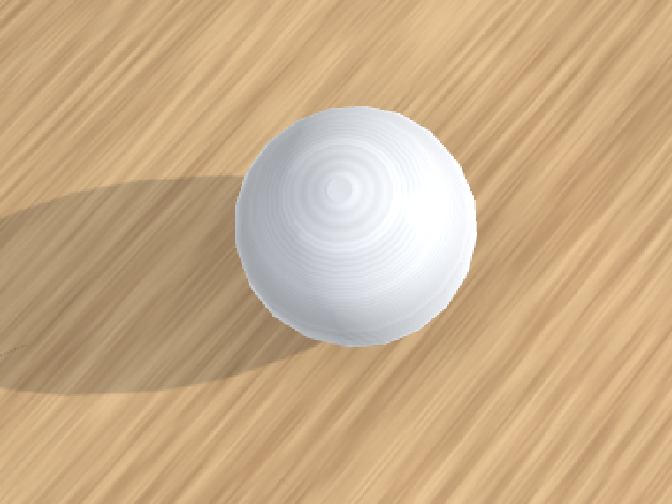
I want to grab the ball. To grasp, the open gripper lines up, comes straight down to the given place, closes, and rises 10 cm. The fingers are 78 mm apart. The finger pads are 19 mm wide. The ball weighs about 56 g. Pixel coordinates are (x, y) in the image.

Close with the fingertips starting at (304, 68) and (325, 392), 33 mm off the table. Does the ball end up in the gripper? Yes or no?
Yes
